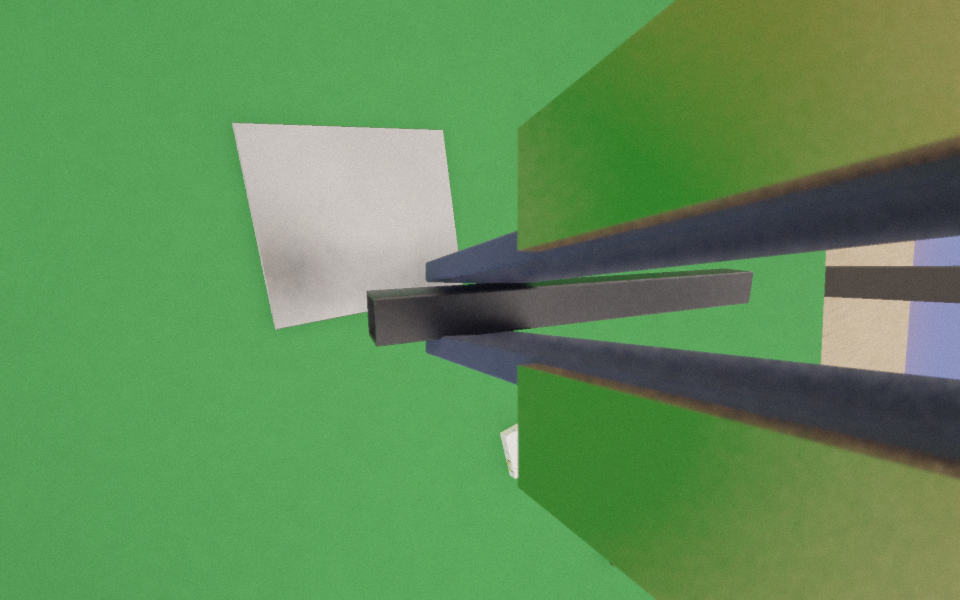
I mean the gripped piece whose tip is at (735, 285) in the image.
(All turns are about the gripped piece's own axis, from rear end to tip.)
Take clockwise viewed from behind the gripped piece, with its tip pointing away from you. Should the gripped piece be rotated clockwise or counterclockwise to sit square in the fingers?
counterclockwise

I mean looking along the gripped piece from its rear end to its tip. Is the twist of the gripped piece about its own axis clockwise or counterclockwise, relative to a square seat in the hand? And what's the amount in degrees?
11.2 degrees clockwise

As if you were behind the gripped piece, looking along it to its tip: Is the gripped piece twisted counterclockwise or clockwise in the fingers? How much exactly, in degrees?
11.2 degrees clockwise

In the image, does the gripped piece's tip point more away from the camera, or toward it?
away

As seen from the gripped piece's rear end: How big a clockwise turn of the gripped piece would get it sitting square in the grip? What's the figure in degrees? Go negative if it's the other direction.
-11.2
